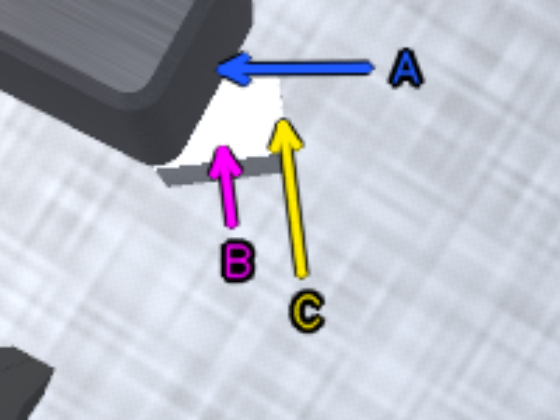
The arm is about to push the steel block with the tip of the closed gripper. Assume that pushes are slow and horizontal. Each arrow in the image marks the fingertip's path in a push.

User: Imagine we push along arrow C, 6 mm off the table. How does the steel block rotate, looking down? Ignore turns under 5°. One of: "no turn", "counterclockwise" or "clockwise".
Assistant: counterclockwise
